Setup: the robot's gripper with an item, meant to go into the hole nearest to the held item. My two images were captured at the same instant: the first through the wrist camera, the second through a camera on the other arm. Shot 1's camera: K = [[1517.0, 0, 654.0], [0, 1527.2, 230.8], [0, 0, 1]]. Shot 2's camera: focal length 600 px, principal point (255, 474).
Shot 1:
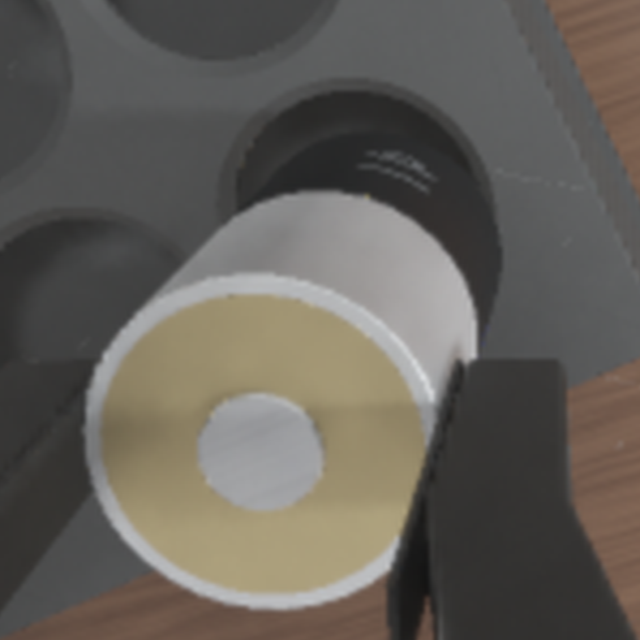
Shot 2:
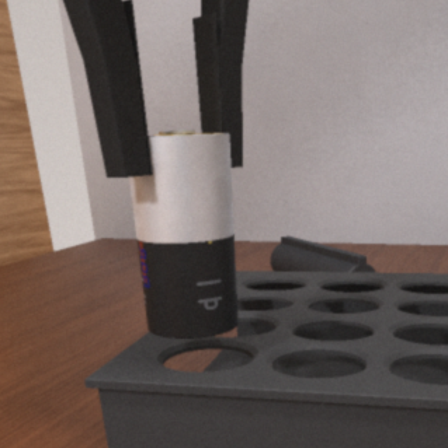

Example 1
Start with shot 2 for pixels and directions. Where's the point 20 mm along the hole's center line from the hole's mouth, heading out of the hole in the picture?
(204, 301)
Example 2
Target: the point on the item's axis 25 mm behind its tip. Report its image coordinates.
(187, 254)
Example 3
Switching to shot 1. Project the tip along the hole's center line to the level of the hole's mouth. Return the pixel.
(390, 230)
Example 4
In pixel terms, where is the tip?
(375, 255)
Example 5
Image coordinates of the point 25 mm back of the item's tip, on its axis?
(338, 318)
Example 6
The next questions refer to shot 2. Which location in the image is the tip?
(193, 326)
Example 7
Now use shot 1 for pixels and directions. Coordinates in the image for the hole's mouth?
(356, 216)
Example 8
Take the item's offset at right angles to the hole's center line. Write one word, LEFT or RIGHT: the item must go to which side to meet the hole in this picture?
LEFT
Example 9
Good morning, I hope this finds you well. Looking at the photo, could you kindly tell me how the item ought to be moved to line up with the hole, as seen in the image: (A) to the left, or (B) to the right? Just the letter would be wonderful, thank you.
A
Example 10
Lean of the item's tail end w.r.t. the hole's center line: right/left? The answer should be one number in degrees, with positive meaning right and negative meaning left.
0
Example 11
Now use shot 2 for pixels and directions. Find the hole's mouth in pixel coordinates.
(208, 354)
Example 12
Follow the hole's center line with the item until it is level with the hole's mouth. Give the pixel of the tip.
(195, 357)
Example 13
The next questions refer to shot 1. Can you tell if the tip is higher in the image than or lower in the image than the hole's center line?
Lower
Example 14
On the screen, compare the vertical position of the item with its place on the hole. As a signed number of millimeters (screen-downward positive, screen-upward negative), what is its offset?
+2.0 mm
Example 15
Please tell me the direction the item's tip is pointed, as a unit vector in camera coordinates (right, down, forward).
[-0.01, -0.27, 0.96]
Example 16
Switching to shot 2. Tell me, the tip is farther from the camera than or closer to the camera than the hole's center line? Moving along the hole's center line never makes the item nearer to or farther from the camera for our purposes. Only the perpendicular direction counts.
Closer
